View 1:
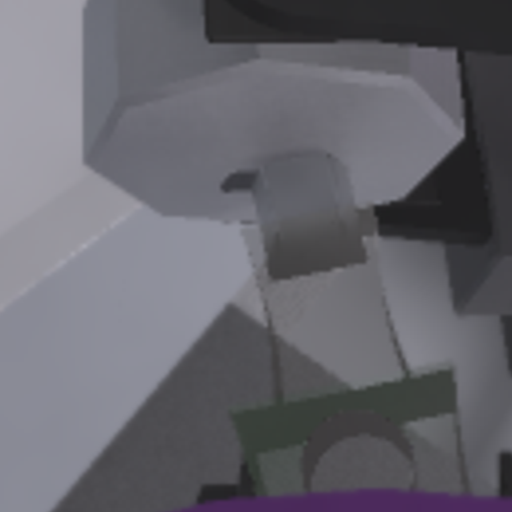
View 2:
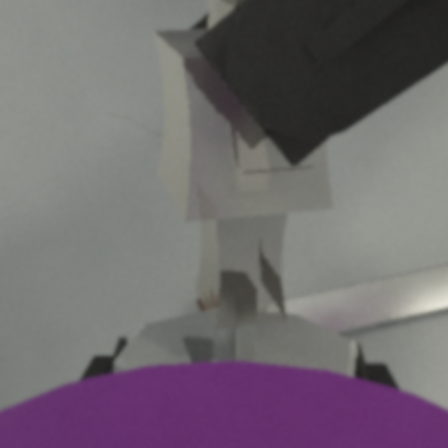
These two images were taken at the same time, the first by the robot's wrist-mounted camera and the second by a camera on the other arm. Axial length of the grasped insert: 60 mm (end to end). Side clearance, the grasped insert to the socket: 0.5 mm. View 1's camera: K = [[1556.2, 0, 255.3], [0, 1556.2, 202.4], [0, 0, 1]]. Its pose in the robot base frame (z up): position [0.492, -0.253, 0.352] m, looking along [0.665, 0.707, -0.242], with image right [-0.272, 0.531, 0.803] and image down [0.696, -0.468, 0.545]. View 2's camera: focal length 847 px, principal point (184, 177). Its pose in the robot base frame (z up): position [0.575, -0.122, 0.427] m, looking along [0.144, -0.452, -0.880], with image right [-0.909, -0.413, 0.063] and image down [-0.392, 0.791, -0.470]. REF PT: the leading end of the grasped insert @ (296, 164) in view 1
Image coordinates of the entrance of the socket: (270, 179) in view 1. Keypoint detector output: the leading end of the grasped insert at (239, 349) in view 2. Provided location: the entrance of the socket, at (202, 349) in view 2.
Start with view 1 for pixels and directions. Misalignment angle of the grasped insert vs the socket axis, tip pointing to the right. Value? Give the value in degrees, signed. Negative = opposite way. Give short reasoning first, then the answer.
Tip at (296, 164)
20 mm back along its center line: (343, 389)
If it were straight, that would be at (309, 392)
The difference has a component of 33.8 px to the right
At about 12.53 px/mm, that's 33.8 / 12.53 = 2.7 mm
Its tail end leans asin(2.7 / 20) = 8° that way, so its tip points to the left
Answer: -8
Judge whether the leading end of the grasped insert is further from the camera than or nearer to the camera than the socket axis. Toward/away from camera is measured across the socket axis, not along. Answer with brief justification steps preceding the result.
View 1: tip at (296, 164), socket at (270, 179)
View 2: tip at (239, 349), socket at (202, 349)
Let g be the gap along the axis, d the offset away from view 1's camera, and s the offset to the right in view 1
s ≈ 2.3 mm
In view 1 it looks -1.2 mm out along the axis: 0.91 g + 0.41 d = -1.2
In view 2 it looks 4.7 mm across the axis (right is positive): -0.99 d + 0.14 s = 4.7
Solving: g = 0.7 mm, d = -4.4 mm
Answer: nearer
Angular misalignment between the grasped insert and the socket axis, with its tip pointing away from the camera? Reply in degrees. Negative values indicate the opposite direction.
-1
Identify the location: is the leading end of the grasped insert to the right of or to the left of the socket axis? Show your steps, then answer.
Tip at (296, 164), socket at (270, 179)
Gap along the axis ≈ 0.7 mm
Pushed straight in, it lands at (296, 156)
Its miss has a component of 27.1 px to the right
Scale that way ≈ 11.59 px/mm
Offset = 27.1 / 11.59 = 2.3 mm
Answer: right
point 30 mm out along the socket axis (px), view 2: (200, 120)
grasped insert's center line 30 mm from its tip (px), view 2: (240, 122)
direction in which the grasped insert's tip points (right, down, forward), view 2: [0.02, 0.95, 0.32]
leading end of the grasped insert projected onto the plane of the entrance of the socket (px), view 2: (239, 354)
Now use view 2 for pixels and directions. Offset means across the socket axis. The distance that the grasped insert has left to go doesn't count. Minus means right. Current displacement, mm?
-4.8 mm
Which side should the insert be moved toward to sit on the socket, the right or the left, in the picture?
left
